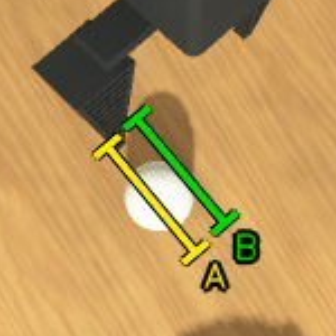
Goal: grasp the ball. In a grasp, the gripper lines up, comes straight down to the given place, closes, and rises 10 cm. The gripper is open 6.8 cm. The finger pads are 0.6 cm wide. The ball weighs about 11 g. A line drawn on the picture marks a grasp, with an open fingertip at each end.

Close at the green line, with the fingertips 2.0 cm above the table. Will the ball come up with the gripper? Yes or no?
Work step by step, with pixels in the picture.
Open fingertips: (136, 118) and (224, 223)
Way in: clear.
The fingers overlap it by 0.7 cm from their tips.
They only catch its edge, so the first finger pushes it aside.
Answer: No
